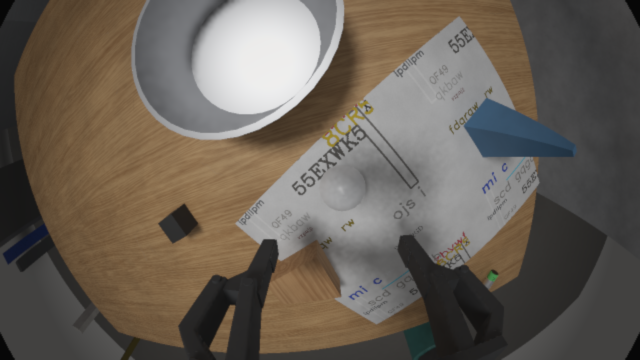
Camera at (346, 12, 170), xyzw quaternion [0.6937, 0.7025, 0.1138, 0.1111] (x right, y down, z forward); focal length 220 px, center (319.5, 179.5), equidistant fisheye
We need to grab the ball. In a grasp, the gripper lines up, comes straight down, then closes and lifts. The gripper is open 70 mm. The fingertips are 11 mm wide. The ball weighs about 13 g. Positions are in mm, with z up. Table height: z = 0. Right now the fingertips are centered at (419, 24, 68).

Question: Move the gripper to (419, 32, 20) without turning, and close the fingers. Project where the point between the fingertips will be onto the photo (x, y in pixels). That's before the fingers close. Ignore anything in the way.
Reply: (345, 209)

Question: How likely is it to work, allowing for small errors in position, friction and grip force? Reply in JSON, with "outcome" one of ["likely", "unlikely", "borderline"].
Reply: {"outcome": "unlikely"}
